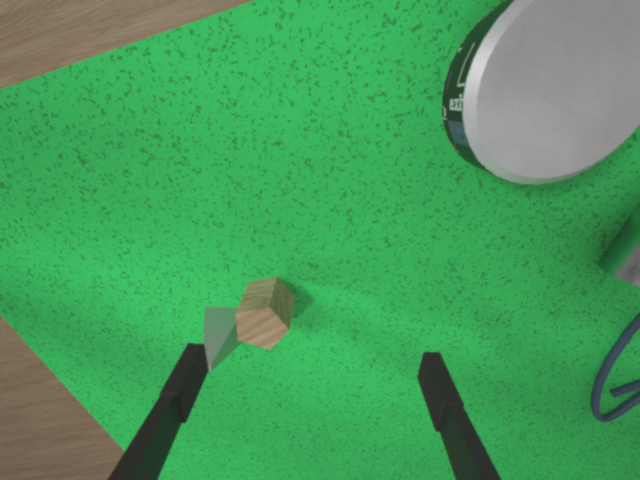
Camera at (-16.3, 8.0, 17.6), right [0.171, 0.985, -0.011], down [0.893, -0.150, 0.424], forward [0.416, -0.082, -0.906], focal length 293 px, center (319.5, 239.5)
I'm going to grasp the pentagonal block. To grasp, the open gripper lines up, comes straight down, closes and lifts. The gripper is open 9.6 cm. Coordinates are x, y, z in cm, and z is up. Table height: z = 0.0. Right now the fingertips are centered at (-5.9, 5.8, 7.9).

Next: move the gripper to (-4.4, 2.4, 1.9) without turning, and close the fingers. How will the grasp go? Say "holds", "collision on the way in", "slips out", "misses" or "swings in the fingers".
holds

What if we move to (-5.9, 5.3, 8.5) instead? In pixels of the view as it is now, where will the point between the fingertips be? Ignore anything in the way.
(302, 373)

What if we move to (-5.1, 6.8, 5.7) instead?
(335, 337)

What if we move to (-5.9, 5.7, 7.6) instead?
(312, 356)

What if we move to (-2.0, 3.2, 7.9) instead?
(278, 421)

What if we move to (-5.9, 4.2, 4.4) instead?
(287, 314)

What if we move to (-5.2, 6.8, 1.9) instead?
(333, 293)

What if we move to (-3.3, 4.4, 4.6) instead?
(299, 351)
